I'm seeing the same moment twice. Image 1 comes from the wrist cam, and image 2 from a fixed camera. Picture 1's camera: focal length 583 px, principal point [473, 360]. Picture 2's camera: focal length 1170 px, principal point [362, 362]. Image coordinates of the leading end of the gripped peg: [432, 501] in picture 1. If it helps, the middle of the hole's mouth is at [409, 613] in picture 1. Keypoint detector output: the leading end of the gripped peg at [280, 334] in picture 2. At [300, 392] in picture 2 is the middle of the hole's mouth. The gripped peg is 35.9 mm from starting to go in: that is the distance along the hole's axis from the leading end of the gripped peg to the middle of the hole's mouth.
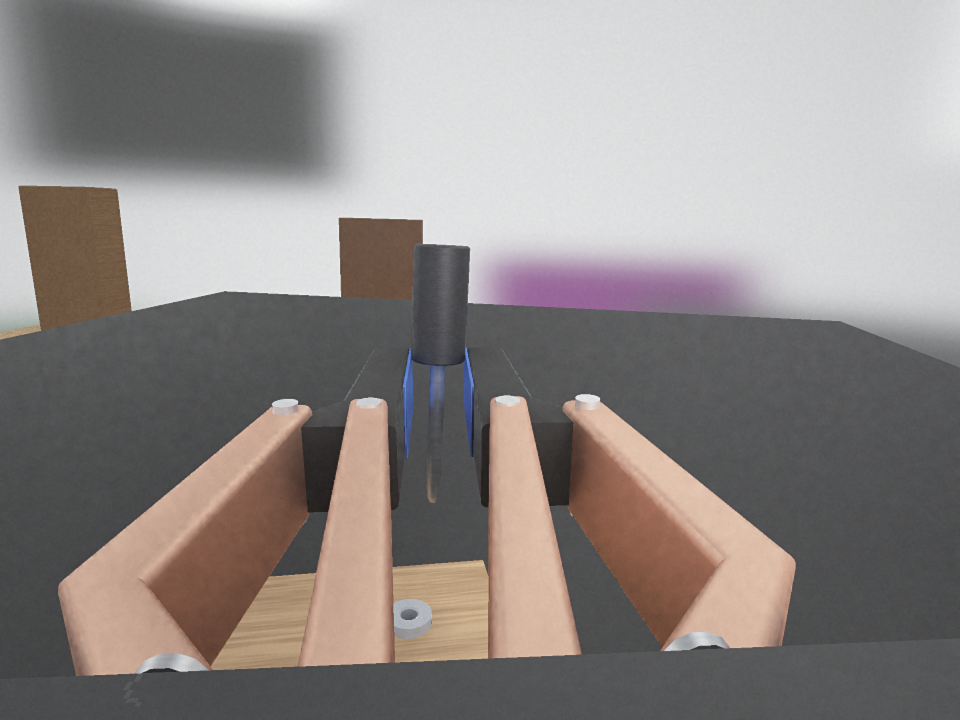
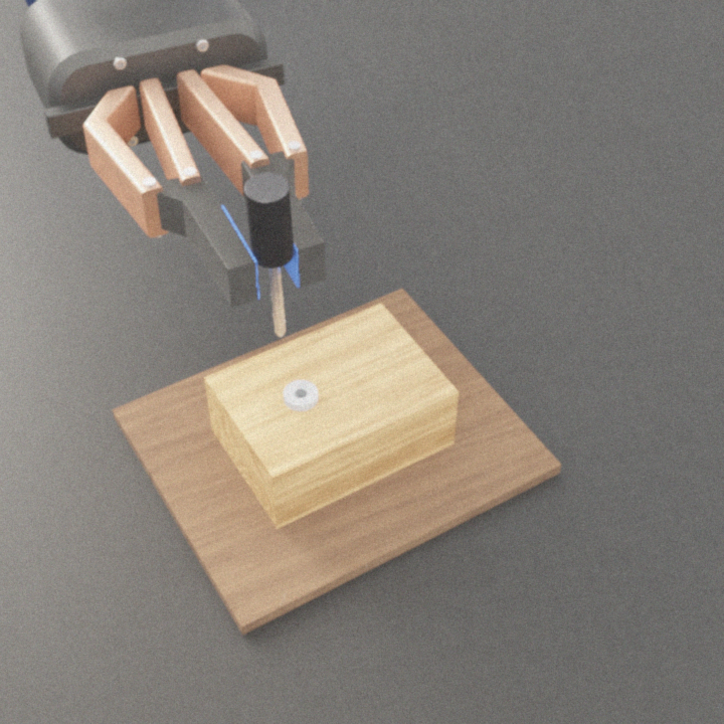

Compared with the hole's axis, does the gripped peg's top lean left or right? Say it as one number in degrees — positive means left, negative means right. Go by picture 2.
1

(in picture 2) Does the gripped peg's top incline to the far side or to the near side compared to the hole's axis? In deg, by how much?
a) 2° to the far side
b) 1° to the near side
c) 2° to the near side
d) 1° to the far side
c

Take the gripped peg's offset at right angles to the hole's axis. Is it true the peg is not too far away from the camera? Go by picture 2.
Yes
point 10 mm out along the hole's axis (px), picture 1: [409, 583]
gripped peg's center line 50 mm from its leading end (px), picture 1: [439, 324]
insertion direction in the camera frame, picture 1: [-0.02, 0.97, 0.24]
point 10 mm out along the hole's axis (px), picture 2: [299, 375]
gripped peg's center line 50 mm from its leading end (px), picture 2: [271, 233]
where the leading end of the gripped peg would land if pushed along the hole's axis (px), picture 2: [285, 399]
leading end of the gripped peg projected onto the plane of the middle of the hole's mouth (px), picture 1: [431, 611]
